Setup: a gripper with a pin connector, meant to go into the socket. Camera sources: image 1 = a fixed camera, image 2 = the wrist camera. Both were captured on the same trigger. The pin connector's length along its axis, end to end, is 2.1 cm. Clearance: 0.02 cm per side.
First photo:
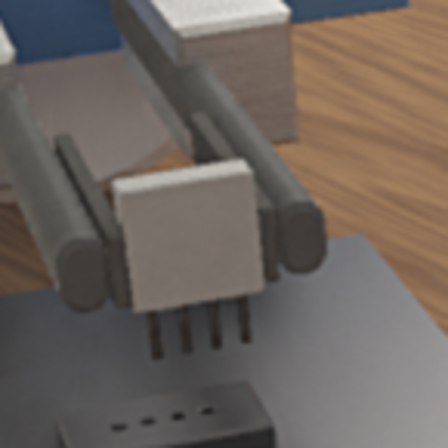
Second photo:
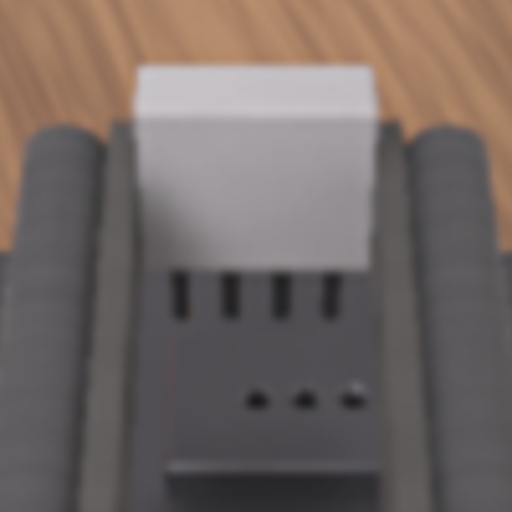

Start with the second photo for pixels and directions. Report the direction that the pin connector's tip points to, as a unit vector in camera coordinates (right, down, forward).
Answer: [0.00, 0.71, 0.71]
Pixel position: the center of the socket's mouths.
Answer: [329, 397]
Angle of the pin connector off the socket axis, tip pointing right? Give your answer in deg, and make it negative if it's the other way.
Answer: 0
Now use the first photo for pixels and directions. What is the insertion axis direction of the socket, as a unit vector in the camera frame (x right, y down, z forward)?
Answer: [0.06, 0.87, 0.50]
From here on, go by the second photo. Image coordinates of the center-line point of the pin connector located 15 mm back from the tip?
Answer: [256, 159]
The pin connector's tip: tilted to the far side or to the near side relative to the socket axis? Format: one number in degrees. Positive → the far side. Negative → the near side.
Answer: 2
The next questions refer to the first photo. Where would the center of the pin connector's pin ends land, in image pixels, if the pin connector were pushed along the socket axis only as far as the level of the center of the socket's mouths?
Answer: [209, 412]
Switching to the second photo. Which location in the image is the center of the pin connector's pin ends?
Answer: [255, 314]
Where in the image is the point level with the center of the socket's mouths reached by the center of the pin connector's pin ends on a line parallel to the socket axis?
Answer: [255, 390]
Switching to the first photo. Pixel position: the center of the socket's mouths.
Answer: [163, 418]
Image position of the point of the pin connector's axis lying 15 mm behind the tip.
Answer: [188, 227]
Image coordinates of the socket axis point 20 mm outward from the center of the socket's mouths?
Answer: [144, 260]
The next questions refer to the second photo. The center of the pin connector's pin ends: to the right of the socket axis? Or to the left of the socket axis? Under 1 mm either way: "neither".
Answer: left
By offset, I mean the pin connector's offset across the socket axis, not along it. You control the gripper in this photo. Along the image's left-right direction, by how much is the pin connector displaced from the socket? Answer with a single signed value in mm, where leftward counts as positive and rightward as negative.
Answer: +5.3 mm
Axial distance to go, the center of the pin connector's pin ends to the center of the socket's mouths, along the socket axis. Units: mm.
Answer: 8.1 mm
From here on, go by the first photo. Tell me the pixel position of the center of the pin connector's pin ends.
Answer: [202, 349]
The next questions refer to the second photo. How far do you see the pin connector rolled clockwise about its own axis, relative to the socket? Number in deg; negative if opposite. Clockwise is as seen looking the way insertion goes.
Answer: 0
